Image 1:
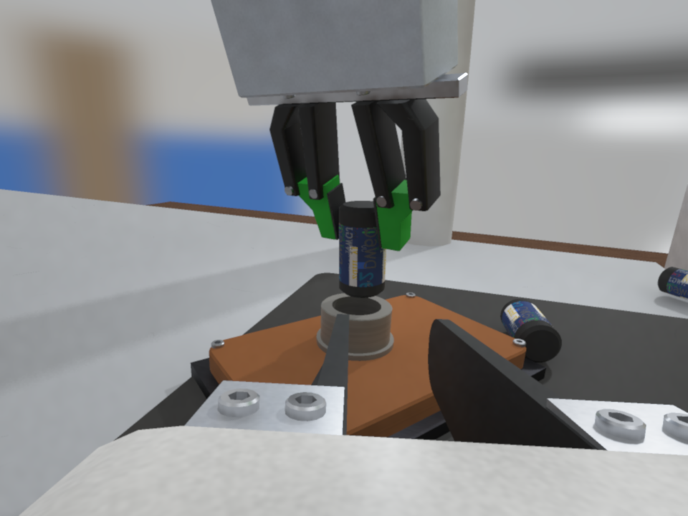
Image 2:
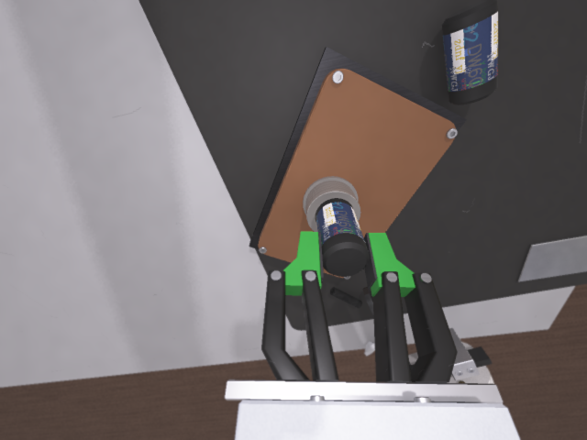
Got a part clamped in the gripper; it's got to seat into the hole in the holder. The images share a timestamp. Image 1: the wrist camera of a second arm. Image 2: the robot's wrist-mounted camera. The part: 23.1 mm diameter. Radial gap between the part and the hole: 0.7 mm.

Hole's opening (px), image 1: (356, 305)
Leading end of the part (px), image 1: (361, 290)
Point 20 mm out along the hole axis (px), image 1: (358, 266)
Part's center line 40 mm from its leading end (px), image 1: (363, 212)
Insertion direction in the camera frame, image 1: [-0.04, 0.96, 0.28]
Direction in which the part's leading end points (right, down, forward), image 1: [0.00, 0.95, 0.32]
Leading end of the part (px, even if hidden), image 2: (334, 212)
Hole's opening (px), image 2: (333, 215)
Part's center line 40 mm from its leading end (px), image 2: (344, 257)
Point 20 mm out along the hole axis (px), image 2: (338, 233)
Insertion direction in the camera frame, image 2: [0.00, -0.55, 0.83]
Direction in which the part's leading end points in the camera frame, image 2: [0.01, -0.59, 0.80]
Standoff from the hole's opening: 6 mm
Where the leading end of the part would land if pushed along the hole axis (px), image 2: (333, 208)
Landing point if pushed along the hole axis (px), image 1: (361, 301)
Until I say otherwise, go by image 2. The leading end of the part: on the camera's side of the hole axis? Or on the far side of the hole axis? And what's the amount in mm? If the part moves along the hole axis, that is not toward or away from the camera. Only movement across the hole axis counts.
Camera's side, 6 mm
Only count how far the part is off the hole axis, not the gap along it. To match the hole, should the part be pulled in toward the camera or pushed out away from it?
Pushed out
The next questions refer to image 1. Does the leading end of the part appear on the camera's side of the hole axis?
No
